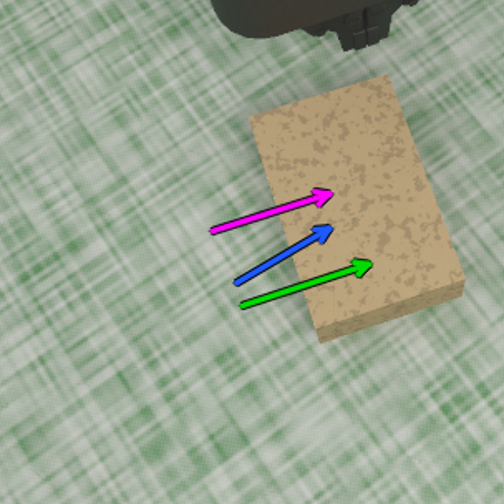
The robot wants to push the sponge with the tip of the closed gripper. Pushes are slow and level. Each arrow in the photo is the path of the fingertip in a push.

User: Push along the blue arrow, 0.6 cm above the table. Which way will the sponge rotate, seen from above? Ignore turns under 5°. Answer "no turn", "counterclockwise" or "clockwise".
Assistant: no turn

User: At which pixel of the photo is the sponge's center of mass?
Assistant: (354, 206)

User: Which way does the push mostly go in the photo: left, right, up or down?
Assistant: right

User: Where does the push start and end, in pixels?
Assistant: From (236, 282) to (329, 228)
